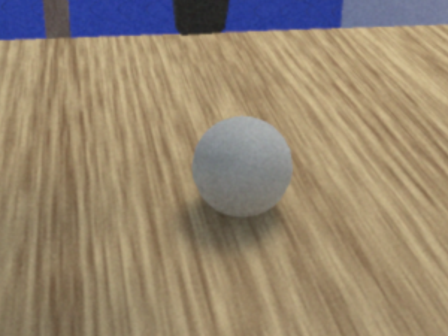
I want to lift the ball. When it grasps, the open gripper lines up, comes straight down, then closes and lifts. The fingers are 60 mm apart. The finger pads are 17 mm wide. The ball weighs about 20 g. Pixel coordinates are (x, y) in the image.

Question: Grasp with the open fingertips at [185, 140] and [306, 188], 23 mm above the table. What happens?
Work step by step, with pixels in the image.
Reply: Way in: clear.
The fingers overlap it by 17 mm from their tips.
Width at the pads: 38 mm
Once gripped, the pads press on it about 10° from head-on.
Weight: about 20 g
Center of mass: [242, 166], 2 mm horizontally from the middle of where it's gripped
The pads can hold that.
Answer: It's held firmly, and lifts cleanly.
